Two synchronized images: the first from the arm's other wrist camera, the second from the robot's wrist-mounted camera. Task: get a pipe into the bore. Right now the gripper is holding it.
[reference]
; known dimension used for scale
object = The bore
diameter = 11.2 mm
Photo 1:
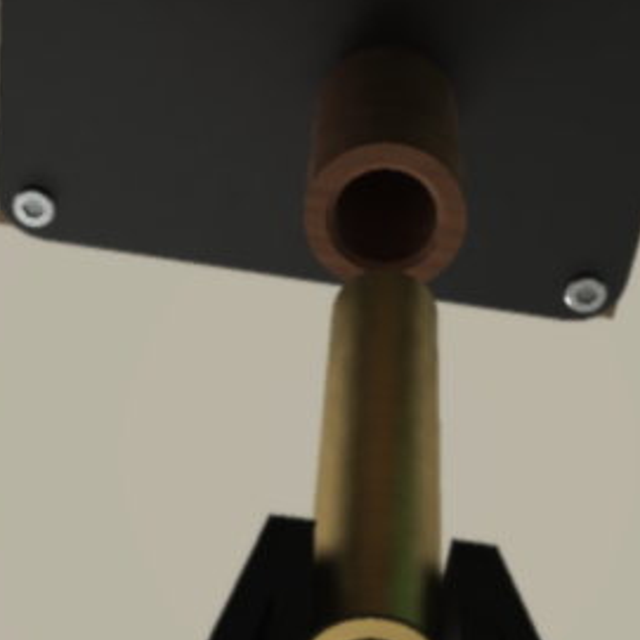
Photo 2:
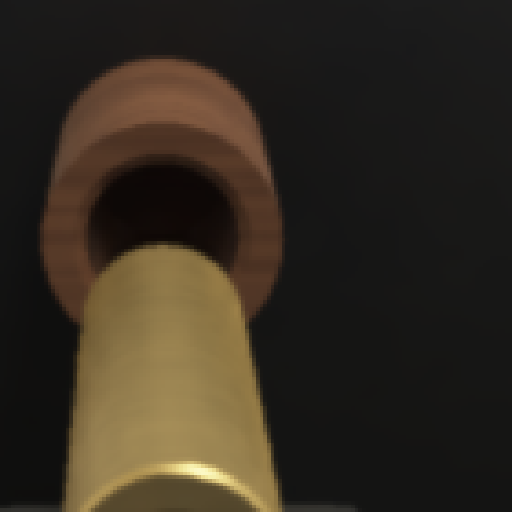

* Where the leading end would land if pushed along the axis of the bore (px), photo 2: (161,244)
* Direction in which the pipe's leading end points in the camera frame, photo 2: [0.00, -0.14, 0.99]
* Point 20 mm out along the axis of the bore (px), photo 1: (384,309)
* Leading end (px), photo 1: (384,316)
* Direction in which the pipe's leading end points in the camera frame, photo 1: [0.02, -0.59, 0.81]
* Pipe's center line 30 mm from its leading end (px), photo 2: (169,460)
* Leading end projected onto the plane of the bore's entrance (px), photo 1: (385,217)
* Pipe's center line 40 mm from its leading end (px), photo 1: (374,593)
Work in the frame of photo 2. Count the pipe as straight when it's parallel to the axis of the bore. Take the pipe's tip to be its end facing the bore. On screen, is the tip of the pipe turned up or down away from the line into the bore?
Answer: down
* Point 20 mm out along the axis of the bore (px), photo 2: (163,312)
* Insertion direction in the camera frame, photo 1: [0.01, -0.56, 0.83]
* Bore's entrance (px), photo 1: (385,219)
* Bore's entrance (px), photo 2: (162,240)
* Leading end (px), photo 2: (162,324)
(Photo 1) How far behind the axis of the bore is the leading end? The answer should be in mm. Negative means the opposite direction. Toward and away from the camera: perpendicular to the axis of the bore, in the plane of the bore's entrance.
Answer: -0.3
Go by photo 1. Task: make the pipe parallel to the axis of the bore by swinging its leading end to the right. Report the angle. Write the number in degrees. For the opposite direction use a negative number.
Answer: -1
